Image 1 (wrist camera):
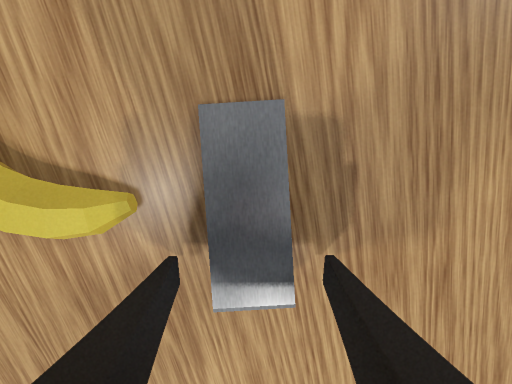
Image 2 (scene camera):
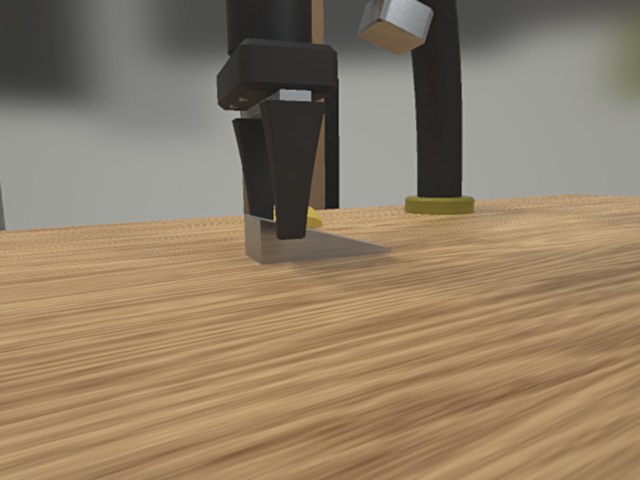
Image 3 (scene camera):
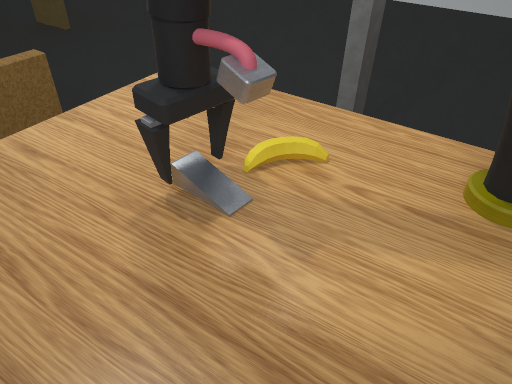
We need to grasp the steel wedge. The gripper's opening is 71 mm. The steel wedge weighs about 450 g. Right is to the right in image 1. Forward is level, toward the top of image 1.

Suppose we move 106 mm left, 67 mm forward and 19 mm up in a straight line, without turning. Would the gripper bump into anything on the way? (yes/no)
yes
